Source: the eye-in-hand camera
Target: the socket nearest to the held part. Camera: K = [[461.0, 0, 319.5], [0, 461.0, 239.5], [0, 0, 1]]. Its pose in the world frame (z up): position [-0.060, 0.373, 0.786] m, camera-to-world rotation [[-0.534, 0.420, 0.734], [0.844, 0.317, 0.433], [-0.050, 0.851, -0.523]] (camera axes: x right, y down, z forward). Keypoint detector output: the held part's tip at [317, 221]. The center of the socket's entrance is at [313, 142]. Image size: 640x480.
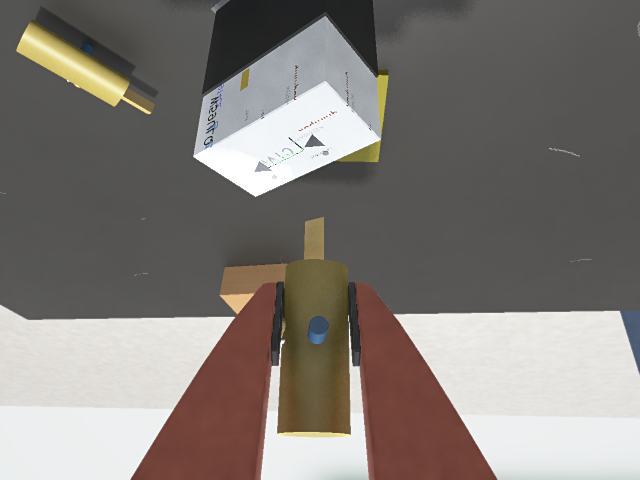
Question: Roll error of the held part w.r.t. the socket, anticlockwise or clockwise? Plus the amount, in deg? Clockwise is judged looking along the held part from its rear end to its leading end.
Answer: 40 degrees clockwise
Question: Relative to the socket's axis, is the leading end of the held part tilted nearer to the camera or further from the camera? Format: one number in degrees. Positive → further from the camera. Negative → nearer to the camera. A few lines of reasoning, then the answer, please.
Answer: If it were straight, the held part would be seen about 60° from end-on
It's seen about 60° from end-on
Its rear end leans 60 - 60 = 0°
Answer: 0
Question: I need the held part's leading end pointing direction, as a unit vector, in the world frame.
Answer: [-0.03, -0.07, -1.00]
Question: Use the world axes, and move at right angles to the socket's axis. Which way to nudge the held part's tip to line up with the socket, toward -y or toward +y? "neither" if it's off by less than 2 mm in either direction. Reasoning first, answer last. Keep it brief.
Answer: Move to the right ≈ -1.3 mm, along [-0.52, 0.85, -0.05]
Move further from the camera ≈ 0.1 mm, along [0.85, 0.52, -0.06]
y: -1.3 × 0.85 + 0.1 × 0.52 = -1.1 mm
Answer: neither
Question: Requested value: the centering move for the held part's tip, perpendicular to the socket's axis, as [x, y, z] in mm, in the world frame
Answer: [0.8, -1.1, 0.1]
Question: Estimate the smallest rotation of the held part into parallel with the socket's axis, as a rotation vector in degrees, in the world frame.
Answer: [0, 0, 0]
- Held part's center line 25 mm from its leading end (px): [316, 306]
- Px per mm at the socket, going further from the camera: 2.1
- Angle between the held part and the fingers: 26 degrees
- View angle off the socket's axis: 50 degrees
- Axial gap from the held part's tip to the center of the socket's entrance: 28.7 mm
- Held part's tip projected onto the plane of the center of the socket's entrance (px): [318, 142]
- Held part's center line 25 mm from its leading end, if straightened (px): [316, 306]
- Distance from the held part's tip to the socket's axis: 1.3 mm
